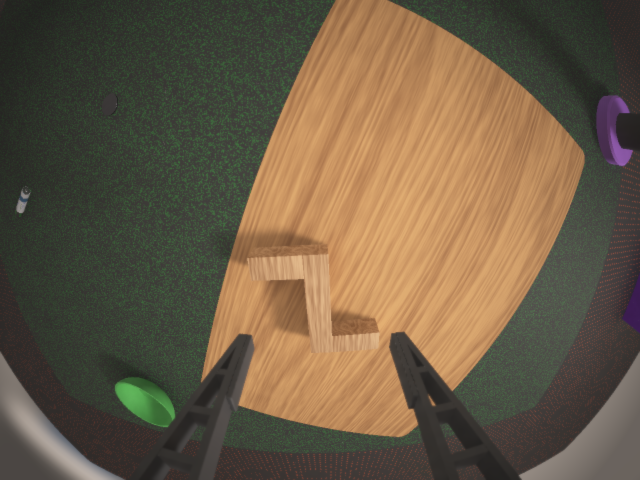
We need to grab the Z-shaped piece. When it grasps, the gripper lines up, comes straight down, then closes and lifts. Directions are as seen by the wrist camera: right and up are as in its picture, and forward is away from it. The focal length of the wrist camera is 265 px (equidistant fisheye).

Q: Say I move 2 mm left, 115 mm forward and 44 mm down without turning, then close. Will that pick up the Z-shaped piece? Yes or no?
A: No
